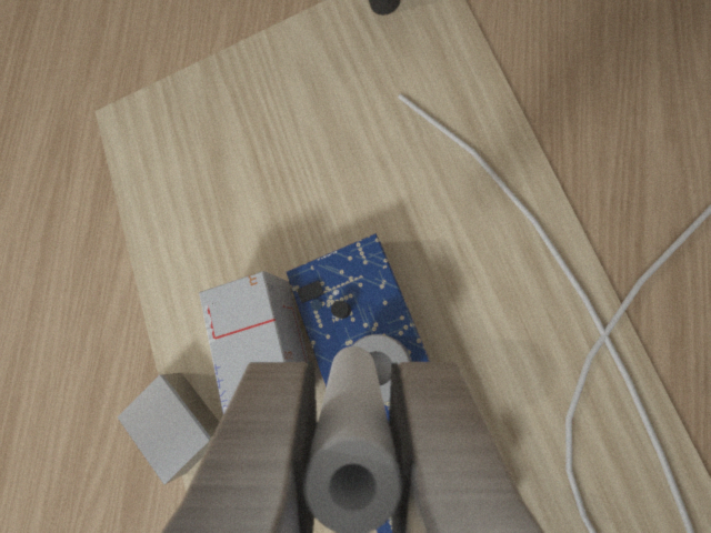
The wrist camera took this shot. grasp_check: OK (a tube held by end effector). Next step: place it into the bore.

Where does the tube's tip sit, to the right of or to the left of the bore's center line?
Left
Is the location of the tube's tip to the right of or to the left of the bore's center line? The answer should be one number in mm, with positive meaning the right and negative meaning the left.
-1.9
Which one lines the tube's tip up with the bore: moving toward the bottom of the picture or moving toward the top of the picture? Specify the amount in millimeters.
2.0 mm down
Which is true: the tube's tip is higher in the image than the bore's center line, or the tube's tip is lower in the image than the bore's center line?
Higher
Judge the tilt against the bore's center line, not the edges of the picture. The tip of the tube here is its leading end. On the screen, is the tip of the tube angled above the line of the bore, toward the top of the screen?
Yes
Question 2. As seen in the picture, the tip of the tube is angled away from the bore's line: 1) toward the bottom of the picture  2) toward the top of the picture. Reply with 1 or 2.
2
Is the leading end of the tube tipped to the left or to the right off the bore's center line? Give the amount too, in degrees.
11° left
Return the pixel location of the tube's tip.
(353, 367)
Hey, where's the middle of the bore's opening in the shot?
(376, 368)
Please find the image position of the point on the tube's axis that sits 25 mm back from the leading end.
(353, 392)
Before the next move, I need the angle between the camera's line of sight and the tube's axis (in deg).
12
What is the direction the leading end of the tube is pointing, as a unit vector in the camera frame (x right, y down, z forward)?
[0.00, 0.01, 1.00]
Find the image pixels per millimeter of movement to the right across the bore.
2.8
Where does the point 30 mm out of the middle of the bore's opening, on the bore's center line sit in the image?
(362, 374)
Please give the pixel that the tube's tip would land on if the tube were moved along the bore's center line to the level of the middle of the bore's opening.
(370, 362)
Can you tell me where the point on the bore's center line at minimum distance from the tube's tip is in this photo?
(360, 375)
